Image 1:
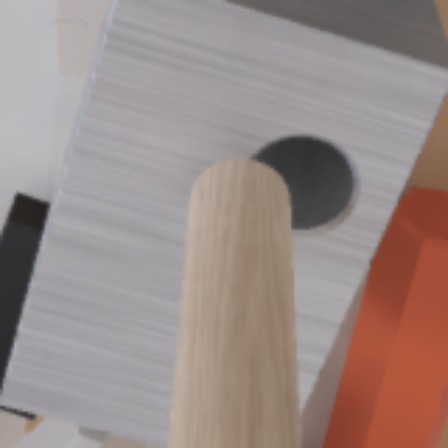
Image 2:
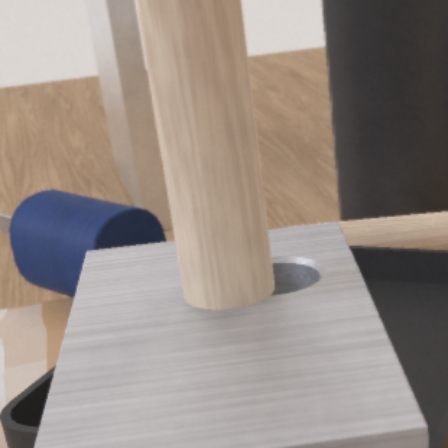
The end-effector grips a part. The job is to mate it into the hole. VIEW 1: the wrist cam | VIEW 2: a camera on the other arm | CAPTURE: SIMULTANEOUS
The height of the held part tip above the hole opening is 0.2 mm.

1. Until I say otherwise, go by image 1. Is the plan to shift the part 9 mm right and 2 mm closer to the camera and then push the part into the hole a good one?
Yes. It's already straight, so go ahead.
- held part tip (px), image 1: [239, 202]
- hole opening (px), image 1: [299, 187]
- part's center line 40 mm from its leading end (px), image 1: [236, 379]
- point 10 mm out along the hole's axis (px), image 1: [302, 224]
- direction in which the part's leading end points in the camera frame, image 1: [0.04, -0.52, 0.85]
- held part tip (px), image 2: [229, 291]
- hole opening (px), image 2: [273, 275]
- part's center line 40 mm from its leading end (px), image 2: [193, 28]
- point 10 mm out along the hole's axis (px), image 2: [266, 217]
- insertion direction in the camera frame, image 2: [0.07, 0.89, 0.45]
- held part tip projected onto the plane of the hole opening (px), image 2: [230, 292]
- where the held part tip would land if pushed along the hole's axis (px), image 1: [239, 201]
